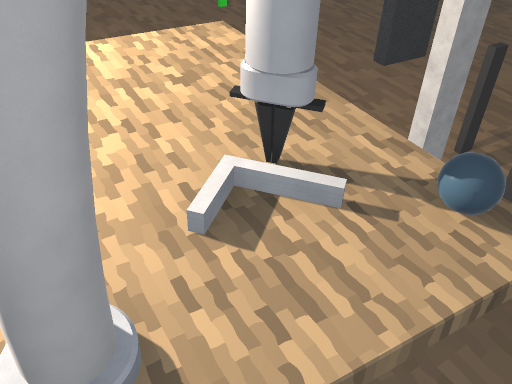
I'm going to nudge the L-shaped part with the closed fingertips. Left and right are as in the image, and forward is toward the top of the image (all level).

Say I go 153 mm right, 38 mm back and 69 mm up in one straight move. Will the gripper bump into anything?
No.
